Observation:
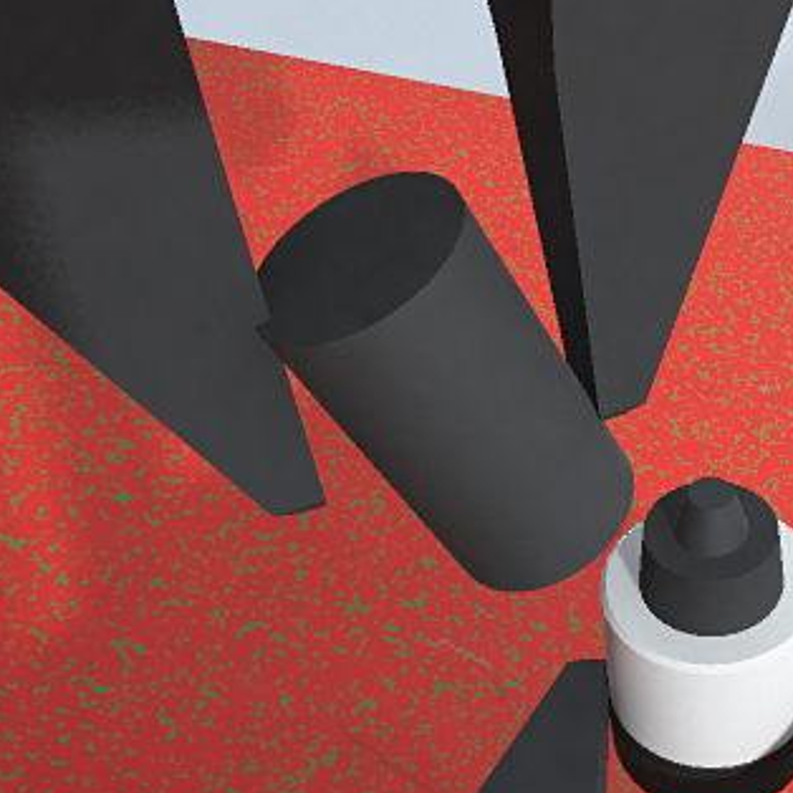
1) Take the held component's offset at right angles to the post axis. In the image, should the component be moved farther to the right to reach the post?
Yes
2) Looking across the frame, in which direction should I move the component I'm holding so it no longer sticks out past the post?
To the right.
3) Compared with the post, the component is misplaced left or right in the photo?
Left
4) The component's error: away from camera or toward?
Toward the camera.
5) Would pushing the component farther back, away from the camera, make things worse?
No
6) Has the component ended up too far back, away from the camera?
No
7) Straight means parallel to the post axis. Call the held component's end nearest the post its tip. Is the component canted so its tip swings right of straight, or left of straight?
Right
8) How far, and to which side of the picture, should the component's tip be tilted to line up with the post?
19.8° to the left
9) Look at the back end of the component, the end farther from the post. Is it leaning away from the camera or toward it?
Toward it
